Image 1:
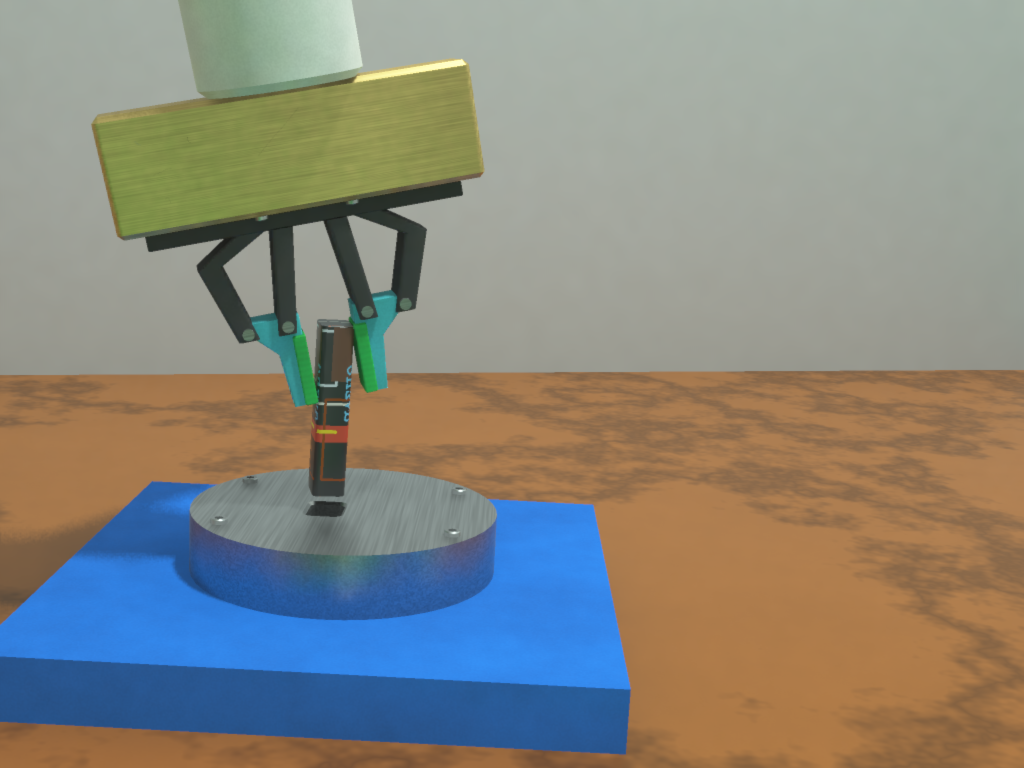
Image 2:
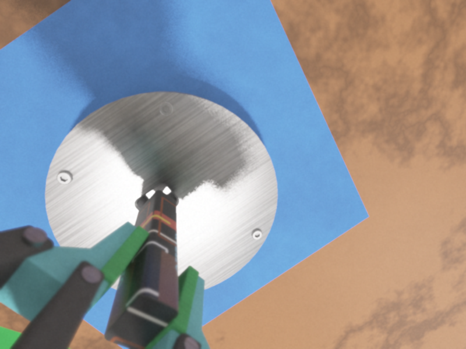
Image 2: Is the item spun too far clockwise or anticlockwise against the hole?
anticlockwise
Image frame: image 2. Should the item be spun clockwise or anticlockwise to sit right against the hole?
clockwise
